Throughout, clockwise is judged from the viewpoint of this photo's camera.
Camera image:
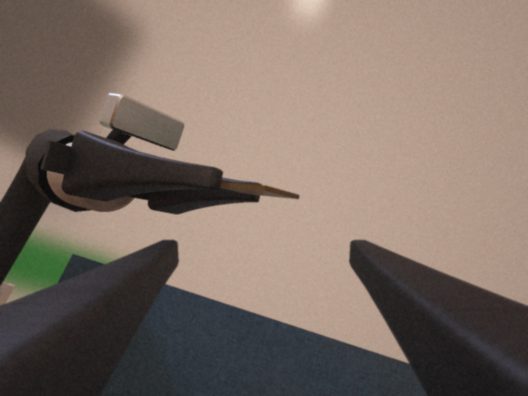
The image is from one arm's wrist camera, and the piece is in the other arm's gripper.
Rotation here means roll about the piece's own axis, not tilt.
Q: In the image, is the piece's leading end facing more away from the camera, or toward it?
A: toward

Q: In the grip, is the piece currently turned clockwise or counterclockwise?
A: counterclockwise
